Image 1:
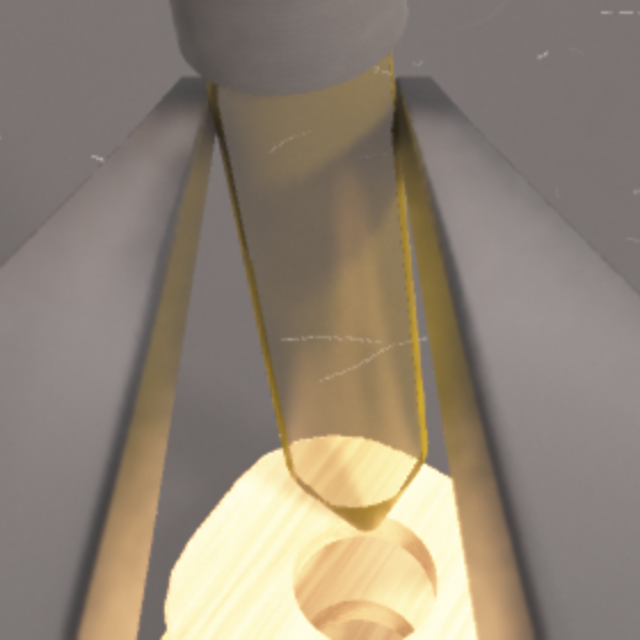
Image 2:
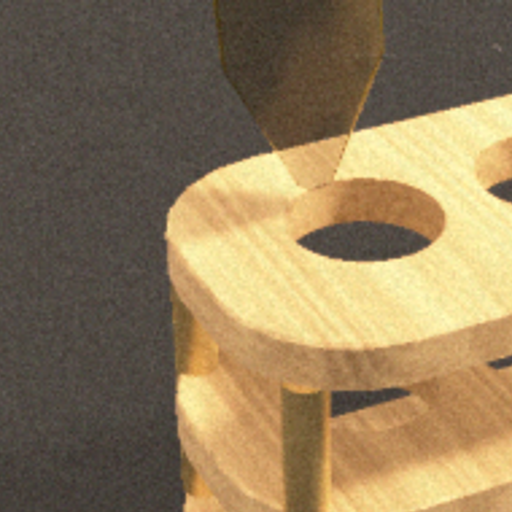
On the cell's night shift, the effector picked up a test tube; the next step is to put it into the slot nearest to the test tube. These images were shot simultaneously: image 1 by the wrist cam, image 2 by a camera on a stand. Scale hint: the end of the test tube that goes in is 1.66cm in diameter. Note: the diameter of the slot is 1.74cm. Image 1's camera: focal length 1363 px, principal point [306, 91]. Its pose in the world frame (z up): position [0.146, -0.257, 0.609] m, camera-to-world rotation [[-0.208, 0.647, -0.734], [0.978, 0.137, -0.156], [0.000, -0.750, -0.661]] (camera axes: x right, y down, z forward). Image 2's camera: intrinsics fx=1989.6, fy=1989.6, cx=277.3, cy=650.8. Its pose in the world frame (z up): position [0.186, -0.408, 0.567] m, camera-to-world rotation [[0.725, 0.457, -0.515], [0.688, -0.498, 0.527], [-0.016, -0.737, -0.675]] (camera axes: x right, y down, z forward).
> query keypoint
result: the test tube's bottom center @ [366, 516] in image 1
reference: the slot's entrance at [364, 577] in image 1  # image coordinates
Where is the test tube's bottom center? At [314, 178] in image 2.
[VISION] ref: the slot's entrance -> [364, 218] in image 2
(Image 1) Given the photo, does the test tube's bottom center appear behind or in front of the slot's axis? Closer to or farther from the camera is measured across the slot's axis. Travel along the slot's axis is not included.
Behind
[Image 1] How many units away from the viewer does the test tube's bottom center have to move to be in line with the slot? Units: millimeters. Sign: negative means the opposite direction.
-6.4
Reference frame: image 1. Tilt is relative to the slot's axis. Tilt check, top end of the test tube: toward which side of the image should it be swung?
Right
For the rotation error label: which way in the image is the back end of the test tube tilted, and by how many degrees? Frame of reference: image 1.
Left, 7°
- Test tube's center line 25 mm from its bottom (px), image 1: [347, 388]
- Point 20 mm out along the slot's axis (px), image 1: [369, 484]
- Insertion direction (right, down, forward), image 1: [0.00, 0.75, 0.66]
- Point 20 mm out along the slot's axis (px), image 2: [367, 40]
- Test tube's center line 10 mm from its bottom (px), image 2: [306, 95]
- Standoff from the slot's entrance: 2.9 mm
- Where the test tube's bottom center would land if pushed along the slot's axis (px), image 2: [314, 202]
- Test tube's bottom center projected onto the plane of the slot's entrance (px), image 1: [365, 529]
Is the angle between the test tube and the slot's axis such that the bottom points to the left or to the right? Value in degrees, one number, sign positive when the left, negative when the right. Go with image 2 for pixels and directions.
-4
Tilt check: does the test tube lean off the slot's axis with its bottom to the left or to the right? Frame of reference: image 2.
Right
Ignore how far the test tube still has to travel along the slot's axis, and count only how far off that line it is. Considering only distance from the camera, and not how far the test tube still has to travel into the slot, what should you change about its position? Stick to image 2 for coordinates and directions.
Move it closer to the camera
